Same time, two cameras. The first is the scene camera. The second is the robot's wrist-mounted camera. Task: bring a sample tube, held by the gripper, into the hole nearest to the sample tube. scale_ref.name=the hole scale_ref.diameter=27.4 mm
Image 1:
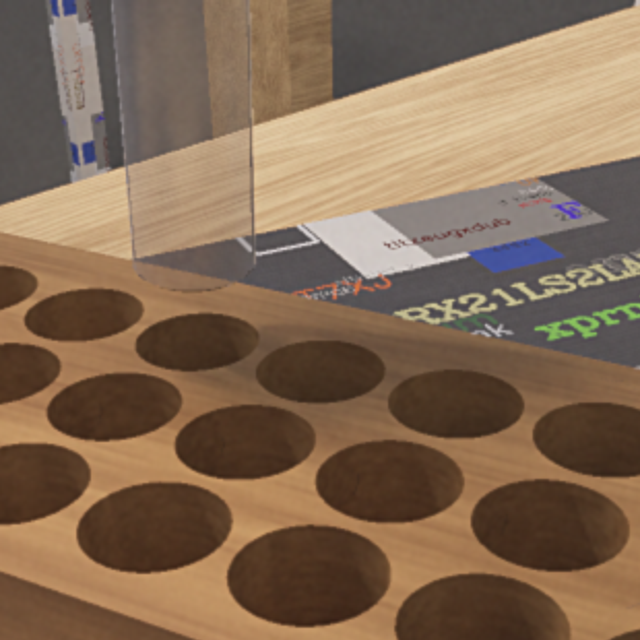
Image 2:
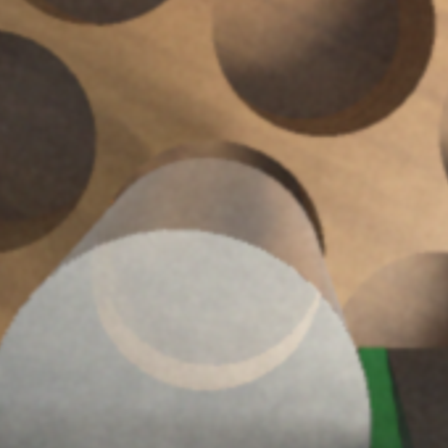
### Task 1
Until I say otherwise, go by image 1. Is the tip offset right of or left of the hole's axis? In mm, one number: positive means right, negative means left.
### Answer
0.9
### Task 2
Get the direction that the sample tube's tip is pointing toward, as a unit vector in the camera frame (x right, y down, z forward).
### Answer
[-0.01, 0.81, 0.59]
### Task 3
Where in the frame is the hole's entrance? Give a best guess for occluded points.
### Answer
(197,341)
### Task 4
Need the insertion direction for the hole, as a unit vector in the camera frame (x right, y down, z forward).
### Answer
[0.02, 0.82, 0.57]
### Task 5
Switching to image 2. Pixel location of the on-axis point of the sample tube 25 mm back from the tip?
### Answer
(200,303)
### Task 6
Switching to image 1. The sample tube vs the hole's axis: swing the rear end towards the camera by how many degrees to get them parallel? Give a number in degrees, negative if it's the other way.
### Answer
-2
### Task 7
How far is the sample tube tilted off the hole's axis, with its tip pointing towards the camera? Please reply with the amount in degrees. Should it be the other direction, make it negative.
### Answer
-2
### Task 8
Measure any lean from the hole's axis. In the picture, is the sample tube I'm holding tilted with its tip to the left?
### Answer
Yes
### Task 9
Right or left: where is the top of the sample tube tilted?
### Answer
right
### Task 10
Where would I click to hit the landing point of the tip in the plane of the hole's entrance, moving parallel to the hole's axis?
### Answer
(201,341)
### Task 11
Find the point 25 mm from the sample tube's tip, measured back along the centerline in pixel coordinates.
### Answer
(188,153)
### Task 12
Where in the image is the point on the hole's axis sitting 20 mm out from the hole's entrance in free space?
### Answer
(189,256)
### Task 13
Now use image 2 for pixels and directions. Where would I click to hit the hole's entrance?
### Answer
(212,253)
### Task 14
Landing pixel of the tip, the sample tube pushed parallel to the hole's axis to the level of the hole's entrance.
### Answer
(204,252)
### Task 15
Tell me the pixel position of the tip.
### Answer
(206,272)
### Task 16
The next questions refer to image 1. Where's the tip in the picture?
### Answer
(194,267)
